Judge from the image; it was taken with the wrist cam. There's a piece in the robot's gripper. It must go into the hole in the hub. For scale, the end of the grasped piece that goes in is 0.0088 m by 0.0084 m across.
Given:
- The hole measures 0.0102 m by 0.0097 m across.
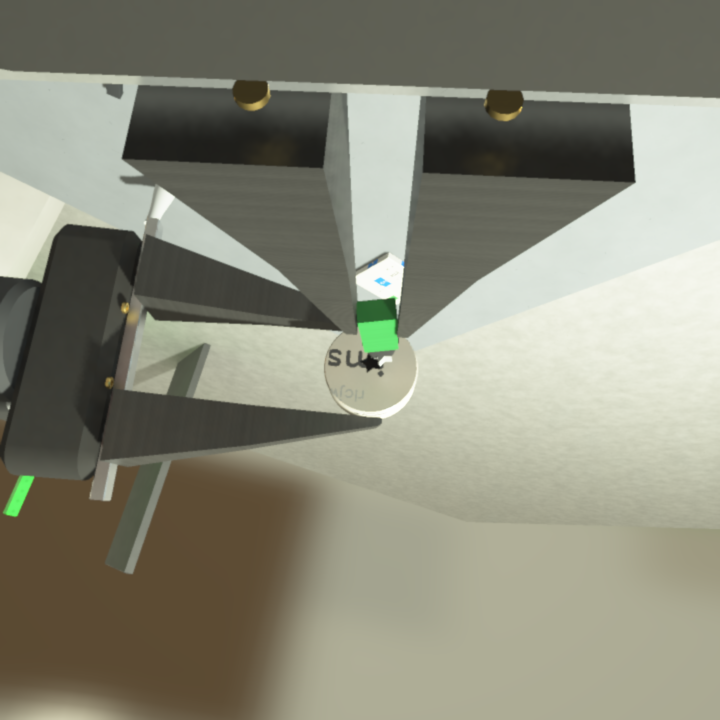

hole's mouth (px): [371, 362]
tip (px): [382, 356]
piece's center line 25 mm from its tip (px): [380, 339]
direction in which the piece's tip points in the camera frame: [0.07, 0.25, 0.96]
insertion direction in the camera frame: [0.03, 0.27, 0.96]
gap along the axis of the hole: 9.6 mm
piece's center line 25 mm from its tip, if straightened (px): [383, 337]
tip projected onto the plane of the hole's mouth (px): [382, 362]
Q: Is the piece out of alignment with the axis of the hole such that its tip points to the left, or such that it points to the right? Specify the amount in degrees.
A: 3° right
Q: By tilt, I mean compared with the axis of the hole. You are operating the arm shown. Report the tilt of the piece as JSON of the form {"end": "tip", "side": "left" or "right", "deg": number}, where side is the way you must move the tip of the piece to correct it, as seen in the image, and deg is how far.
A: {"end": "tip", "side": "left", "deg": 3}
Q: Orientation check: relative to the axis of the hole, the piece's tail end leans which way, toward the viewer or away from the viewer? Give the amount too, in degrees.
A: 1° toward
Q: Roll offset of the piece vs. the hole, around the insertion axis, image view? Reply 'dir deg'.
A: ccw 9
